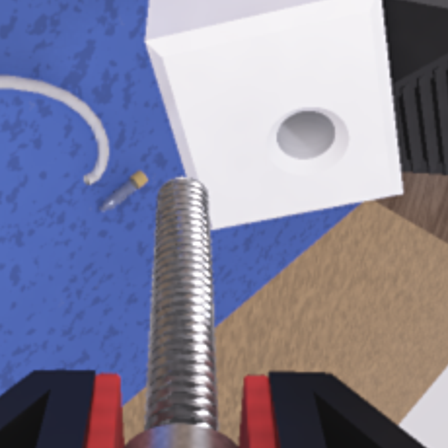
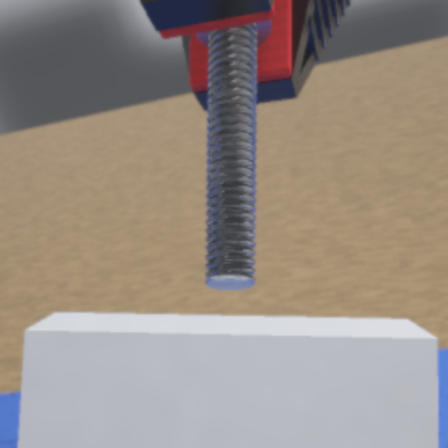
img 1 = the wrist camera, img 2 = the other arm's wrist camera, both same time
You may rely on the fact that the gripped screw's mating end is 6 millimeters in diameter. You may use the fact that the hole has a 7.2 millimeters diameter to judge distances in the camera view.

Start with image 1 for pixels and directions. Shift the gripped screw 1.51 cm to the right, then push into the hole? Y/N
Yes. It's already straight, so go ahead.
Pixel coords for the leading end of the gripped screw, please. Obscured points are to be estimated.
(183, 196)
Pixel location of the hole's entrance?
(307, 142)
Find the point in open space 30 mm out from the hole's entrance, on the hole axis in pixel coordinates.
(359, 338)
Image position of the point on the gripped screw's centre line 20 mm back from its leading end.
(182, 338)
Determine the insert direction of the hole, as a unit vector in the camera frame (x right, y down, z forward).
[0.01, -0.52, 0.85]
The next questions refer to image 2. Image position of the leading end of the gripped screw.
(230, 284)
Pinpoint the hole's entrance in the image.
(204, 334)
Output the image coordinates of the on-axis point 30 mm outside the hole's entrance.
(213, 18)
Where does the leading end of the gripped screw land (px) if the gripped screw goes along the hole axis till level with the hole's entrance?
(228, 355)
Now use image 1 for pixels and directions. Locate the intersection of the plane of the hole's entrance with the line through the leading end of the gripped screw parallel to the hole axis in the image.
(183, 154)
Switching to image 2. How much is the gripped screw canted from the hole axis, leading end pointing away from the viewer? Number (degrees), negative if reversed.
-0.4
